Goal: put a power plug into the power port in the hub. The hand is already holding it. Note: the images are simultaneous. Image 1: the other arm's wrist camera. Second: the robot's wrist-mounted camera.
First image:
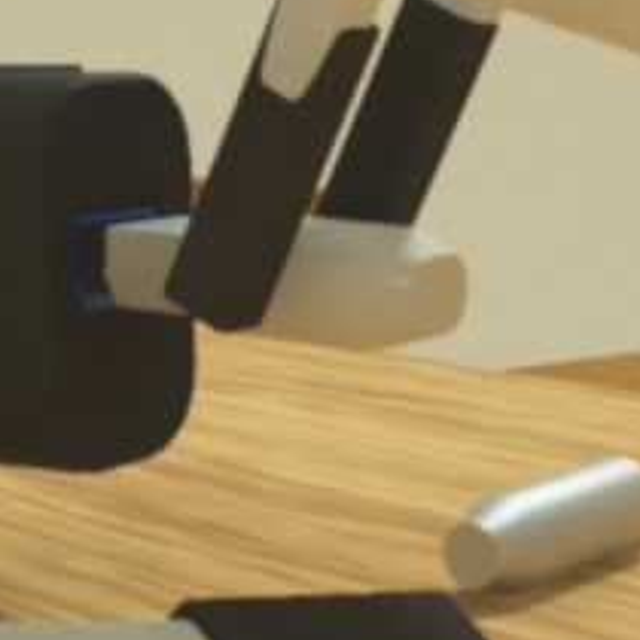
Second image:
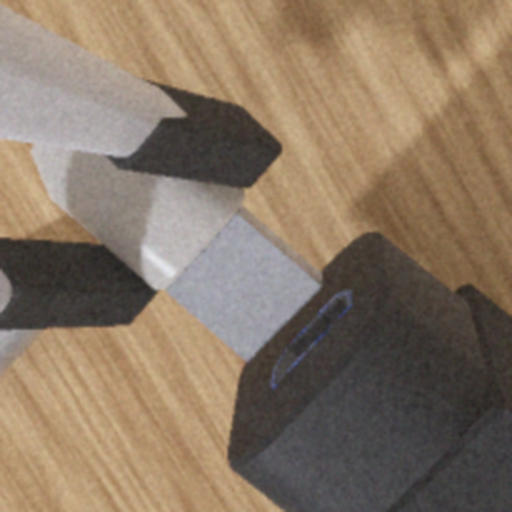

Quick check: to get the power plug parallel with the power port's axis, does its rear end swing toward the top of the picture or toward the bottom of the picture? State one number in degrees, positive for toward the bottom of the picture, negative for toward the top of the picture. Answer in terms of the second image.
2

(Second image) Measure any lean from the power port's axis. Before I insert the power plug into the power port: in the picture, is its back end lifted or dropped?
Lifted

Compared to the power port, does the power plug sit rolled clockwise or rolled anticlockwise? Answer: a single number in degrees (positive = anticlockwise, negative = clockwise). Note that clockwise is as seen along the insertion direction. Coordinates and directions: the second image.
0

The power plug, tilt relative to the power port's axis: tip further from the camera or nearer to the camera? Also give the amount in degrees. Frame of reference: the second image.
2 deg nearer
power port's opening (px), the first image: x=113, y=259
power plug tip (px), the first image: x=142, y=261
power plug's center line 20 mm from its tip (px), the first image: x=291, y=278
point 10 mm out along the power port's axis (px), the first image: x=186, y=263
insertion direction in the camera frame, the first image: [-0.84, -0.07, 0.53]
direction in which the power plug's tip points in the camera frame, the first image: [-0.83, -0.12, 0.54]
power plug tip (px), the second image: x=286, y=314
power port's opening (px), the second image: x=310, y=334
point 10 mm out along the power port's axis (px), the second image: x=249, y=285
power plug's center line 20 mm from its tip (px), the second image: x=167, y=211
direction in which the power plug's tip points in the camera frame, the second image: [0.75, 0.66, -0.05]
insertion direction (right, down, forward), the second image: [0.78, 0.63, -0.02]
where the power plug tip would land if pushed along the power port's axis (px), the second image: x=311, y=334
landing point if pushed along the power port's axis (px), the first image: x=113, y=259
